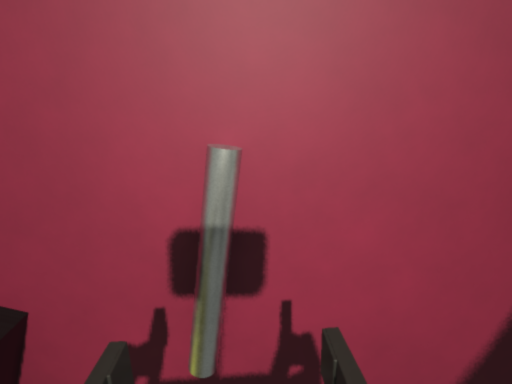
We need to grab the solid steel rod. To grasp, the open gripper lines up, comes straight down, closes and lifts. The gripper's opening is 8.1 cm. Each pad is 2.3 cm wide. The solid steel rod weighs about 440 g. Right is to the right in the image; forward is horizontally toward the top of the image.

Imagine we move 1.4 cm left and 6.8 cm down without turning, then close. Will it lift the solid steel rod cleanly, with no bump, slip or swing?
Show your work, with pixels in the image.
Open fingertips: (146, 277) and (272, 270)
Their height above the table: 1.8 cm
Way in: clear.
The fingers overlap it by 0.3 cm from their tips.
They meet a corner or a slope.
That's too steep for friction to hold.
Answer: No.

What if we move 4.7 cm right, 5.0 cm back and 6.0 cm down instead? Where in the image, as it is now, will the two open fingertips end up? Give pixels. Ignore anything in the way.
(243, 347) and (362, 339)

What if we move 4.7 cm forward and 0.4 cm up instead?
(113, 266) and (330, 255)

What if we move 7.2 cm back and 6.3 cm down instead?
(174, 374) and (291, 365)

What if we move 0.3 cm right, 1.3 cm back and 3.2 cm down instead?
(159, 333) and (309, 324)

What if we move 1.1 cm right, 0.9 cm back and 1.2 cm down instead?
(164, 356) and (335, 345)
